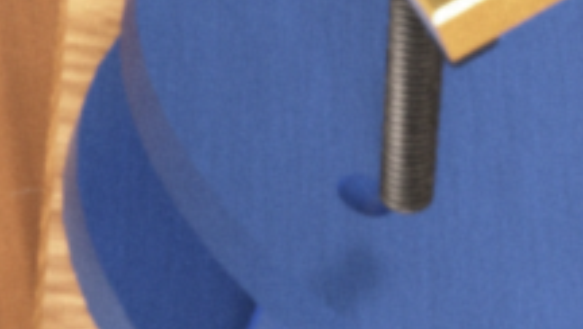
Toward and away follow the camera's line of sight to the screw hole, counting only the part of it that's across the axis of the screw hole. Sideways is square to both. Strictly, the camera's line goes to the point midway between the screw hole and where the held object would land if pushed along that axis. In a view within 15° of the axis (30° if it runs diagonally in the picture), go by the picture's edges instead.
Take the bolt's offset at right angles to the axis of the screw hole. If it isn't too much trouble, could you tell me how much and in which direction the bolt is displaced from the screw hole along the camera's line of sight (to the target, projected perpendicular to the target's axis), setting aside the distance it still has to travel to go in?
4 mm toward the camera

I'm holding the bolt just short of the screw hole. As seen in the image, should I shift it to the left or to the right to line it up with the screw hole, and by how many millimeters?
To the left, 4 mm

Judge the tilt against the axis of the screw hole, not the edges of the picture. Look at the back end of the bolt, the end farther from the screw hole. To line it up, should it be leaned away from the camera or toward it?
Away

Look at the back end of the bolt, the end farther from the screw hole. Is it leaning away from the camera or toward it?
Toward it

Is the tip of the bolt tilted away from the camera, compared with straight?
Yes

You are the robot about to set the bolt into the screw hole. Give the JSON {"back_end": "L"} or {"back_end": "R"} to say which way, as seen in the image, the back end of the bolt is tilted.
{"back_end": "L"}
